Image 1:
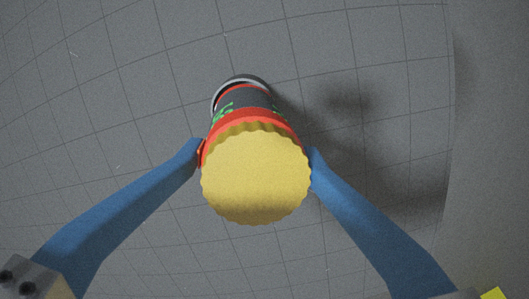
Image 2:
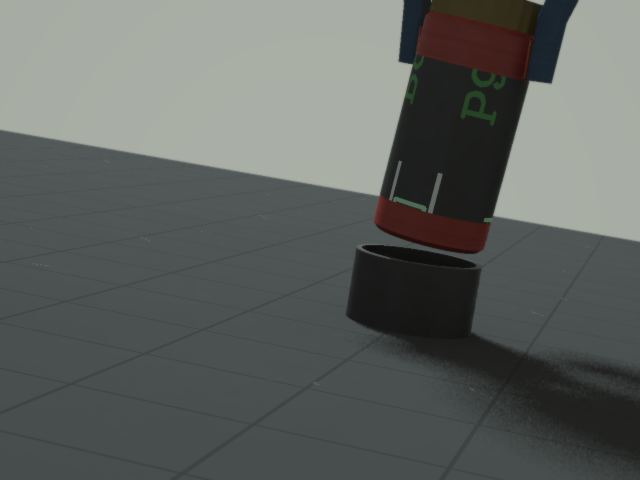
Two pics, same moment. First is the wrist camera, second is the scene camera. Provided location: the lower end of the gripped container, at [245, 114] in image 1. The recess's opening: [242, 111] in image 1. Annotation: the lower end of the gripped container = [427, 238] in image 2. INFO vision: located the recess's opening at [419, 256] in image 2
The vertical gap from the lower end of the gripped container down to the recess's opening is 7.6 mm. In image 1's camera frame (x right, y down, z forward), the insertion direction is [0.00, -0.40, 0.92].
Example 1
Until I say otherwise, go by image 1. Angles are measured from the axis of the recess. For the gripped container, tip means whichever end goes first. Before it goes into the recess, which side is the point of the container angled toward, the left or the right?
It's angled toward the left.
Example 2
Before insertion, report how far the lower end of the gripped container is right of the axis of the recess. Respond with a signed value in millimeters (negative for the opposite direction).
2.5
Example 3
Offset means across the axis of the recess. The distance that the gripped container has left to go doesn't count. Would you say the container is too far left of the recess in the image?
No
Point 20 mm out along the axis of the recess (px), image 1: [240, 118]
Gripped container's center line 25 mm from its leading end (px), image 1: [247, 124]
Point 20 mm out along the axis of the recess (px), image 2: [427, 207]
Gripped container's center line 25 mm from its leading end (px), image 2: [443, 178]
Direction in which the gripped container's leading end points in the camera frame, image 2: [-0.24, 0.96, 0.16]
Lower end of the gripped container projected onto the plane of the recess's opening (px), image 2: [424, 257]
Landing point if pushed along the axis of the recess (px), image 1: [246, 111]
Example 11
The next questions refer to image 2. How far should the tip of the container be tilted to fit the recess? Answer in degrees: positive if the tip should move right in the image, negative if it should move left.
+5°
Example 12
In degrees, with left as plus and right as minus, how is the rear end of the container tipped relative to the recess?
-5°
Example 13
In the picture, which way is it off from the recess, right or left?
right
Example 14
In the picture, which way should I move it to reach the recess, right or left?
left
